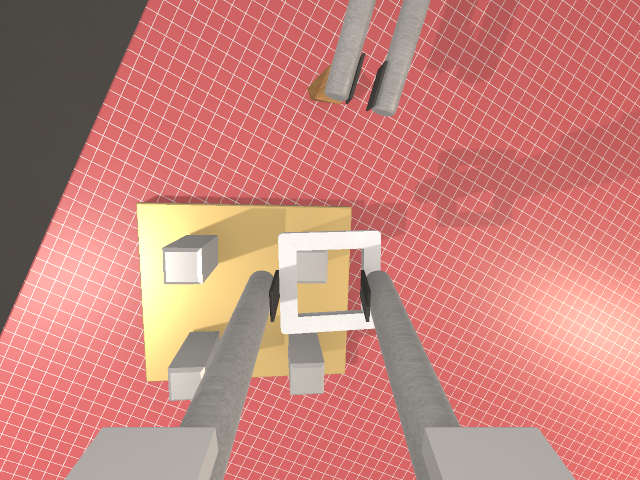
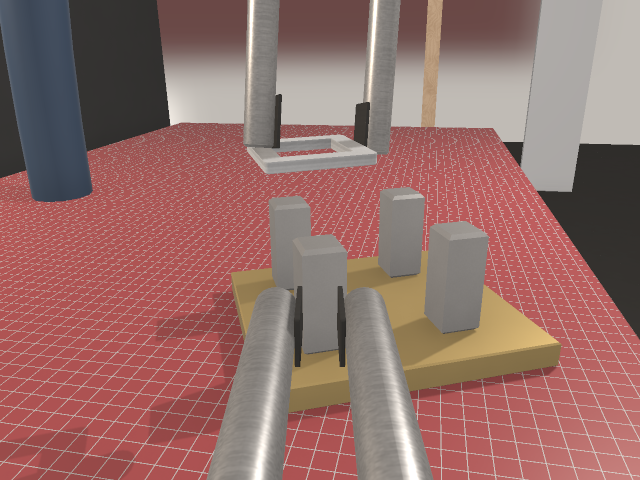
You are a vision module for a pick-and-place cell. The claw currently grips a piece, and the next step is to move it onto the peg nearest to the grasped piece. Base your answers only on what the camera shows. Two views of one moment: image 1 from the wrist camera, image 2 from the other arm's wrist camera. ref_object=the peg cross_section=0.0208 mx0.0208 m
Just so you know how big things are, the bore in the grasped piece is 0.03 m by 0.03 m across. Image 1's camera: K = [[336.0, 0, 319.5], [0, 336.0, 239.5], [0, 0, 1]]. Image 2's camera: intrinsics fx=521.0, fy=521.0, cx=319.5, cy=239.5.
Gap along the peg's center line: 40.0 mm
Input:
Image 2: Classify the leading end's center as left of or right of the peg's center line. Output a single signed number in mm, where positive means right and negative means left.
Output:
-4.2
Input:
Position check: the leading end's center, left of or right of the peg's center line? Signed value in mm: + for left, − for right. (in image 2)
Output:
+4.2
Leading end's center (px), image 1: [329, 280]
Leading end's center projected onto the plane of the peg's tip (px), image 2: [309, 245]
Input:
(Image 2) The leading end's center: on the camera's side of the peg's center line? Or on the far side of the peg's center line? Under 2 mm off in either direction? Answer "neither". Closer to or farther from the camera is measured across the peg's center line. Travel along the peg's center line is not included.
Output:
Camera's side
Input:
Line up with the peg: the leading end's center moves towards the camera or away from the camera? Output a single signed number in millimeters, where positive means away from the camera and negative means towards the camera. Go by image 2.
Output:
+4.5
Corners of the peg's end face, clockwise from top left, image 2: [297, 237], [331, 234], [341, 246], [305, 250]
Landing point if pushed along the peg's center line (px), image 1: [319, 261]
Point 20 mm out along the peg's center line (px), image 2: [318, 199]
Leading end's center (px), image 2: [308, 157]
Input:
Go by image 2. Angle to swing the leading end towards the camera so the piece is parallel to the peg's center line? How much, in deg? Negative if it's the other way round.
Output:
+1
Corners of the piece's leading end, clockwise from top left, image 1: [277, 232], [378, 229], [376, 324], [280, 330]
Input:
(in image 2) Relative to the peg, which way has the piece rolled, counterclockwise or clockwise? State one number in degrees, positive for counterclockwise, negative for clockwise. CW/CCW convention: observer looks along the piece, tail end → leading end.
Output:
+2
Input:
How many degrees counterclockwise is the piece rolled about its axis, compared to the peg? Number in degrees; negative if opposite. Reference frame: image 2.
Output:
+2
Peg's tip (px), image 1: [310, 266]
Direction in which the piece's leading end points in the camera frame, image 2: [0.02, 0.93, 0.37]
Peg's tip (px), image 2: [318, 241]
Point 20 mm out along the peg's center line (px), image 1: [313, 275]
